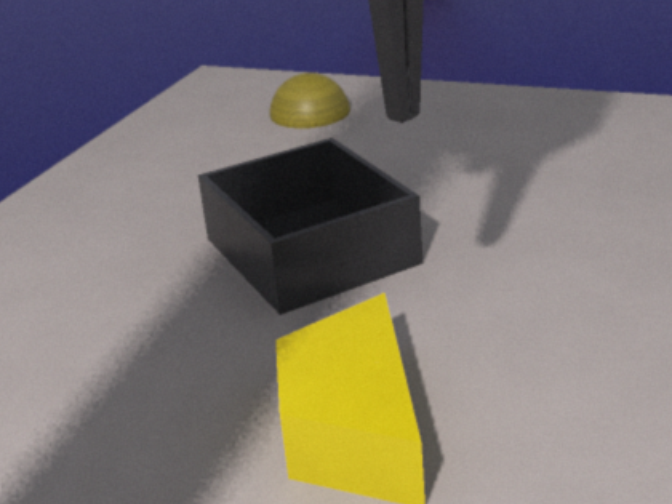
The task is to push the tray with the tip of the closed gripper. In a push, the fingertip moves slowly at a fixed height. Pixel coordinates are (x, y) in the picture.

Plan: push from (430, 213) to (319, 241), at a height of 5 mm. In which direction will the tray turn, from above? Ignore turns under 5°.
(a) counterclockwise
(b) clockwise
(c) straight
c
